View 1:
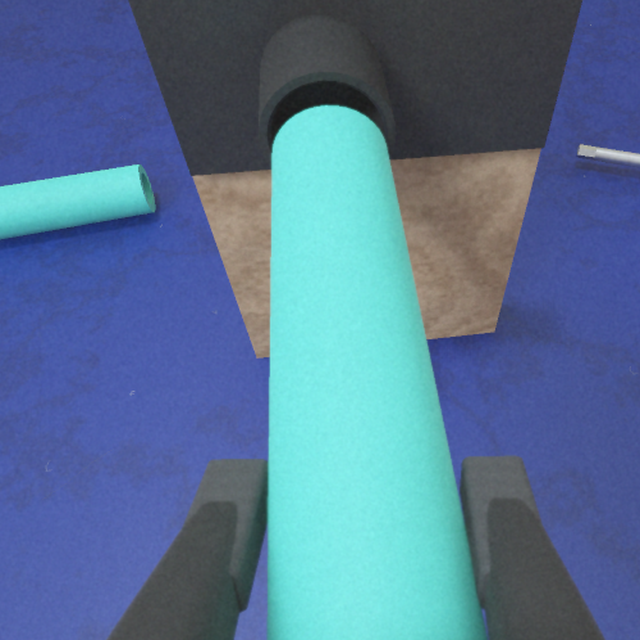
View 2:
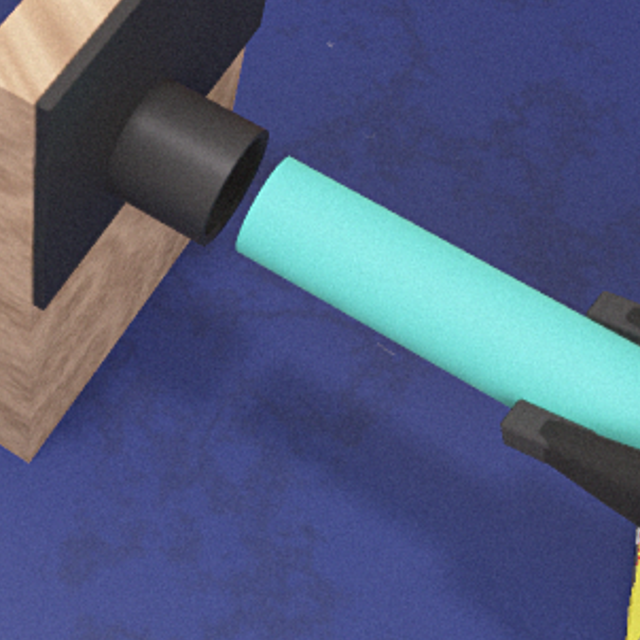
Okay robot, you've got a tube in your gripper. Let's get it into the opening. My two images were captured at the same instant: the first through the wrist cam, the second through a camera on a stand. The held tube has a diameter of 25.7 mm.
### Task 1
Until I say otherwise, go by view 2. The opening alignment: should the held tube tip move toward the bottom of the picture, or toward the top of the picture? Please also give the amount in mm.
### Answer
0 mm
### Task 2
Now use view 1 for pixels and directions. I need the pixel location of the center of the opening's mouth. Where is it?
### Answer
(328, 138)
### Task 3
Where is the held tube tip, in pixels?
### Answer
(330, 158)
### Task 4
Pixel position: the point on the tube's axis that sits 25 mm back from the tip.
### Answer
(338, 236)
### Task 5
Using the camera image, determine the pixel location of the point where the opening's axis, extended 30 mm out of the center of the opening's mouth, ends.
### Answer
(338, 226)
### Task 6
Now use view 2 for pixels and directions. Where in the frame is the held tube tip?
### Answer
(263, 204)
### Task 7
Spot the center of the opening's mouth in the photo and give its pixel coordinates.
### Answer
(235, 188)
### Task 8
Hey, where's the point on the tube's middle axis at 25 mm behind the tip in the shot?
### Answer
(357, 256)
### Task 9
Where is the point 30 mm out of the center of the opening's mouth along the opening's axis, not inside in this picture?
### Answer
(347, 250)
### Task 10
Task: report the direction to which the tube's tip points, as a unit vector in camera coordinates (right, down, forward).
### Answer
[-0.81, -0.48, 0.33]
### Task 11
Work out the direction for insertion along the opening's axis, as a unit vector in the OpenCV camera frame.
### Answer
[-0.82, -0.47, 0.33]
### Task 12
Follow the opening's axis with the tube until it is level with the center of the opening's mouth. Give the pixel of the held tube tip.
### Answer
(235, 188)
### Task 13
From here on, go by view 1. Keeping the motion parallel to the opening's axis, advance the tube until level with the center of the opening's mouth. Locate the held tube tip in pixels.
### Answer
(328, 138)
